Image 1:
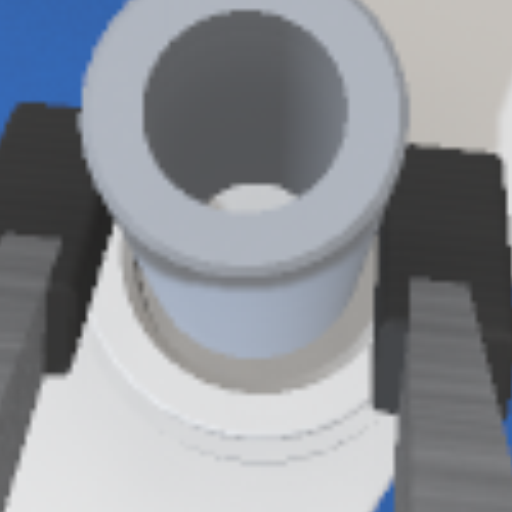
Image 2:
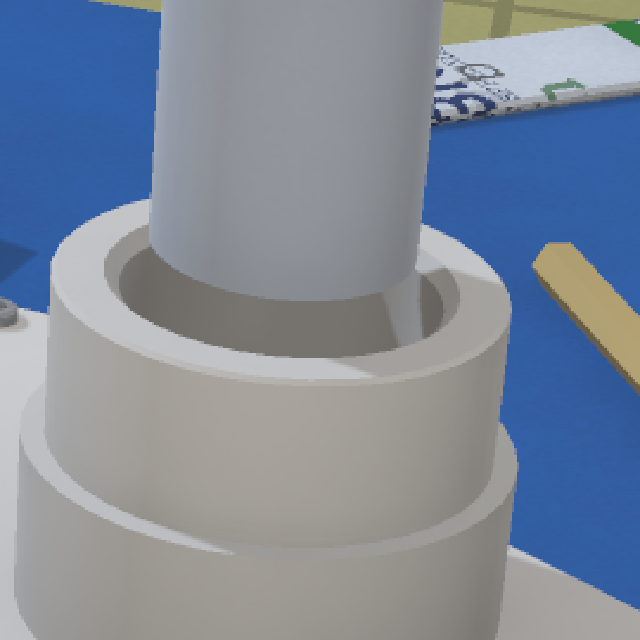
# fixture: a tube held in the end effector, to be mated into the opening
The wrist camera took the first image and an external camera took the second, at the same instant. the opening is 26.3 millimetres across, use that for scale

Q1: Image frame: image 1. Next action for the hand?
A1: It's lined up and straight, so push it straight in.
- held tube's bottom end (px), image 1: (255,249)
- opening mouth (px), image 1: (262,250)
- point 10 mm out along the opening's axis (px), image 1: (261,237)
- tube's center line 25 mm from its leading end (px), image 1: (252,214)
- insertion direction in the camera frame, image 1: [-0.02, 0.26, 0.97]
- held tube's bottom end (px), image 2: (283,243)
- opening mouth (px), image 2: (283,280)
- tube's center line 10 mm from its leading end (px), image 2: (293,126)
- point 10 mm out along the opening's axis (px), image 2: (292,163)
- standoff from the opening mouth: 3 mm
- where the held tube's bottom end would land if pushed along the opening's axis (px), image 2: (281,276)
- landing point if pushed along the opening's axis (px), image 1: (255,253)
